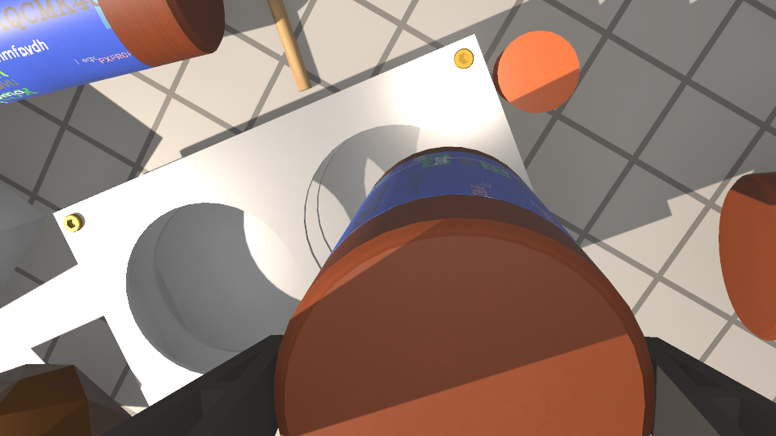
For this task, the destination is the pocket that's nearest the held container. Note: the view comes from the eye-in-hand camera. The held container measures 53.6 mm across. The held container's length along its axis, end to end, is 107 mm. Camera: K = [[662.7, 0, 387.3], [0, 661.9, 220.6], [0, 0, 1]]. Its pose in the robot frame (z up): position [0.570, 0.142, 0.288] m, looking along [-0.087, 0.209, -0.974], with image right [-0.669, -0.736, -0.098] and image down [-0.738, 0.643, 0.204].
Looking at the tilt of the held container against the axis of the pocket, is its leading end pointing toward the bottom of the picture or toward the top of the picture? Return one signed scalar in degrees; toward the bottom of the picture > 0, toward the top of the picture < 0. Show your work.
Leading end at [449, 236]
50 mm back along its center line: [452, 287]
If it were straight, that would be at [447, 287]
The difference has a component of 0.4 px toward the top of the picture
At about 4.31 px/mm, that's 0.4 / 4.31 = 0.1 mm
Its rear end leans asin(0.1 / 50) = 0° that way
Final answer: 0
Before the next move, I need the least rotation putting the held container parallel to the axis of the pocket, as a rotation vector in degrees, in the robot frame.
[-1, 1, 0]
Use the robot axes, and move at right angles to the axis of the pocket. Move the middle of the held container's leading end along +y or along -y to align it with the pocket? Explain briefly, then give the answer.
Move right ≈ -16.3 mm, along [-0.67, -0.74, 0.00]
Move toward the bottom of the picture ≈ -1.6 mm, along [-0.74, 0.67, 0.00]
y: -16.3 × -0.74 + -1.6 × 0.67 = 11.0 mm
Final answer: +y
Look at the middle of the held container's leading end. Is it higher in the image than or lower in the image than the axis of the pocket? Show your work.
Leading end at [449, 236], pocket at [397, 220]
Gap along the axis ≈ 13.3 mm
Pushed straight in, it lands at [449, 226]
Its miss has a component of 5.1 px toward the bottom of the picture
Scale that way ≈ 3.09 px/mm
Offset = 5.1 / 3.09 = 1.7 mm
Final answer: lower
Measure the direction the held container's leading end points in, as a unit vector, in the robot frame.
[0.01, 0.02, -1.00]
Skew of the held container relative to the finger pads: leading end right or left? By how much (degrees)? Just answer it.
1 deg left
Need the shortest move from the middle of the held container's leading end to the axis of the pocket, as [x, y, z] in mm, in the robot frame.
[12.2, 11.0, 0.0]
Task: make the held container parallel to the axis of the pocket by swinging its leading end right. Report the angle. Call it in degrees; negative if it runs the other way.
+1
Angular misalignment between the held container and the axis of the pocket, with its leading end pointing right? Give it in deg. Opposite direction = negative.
-1
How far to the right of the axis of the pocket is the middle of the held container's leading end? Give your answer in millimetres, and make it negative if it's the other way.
+16.3
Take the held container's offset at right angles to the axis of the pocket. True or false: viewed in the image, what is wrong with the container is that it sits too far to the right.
True
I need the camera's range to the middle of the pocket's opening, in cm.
21.0 cm
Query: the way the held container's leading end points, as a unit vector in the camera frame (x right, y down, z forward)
[0.08, -0.20, 0.98]
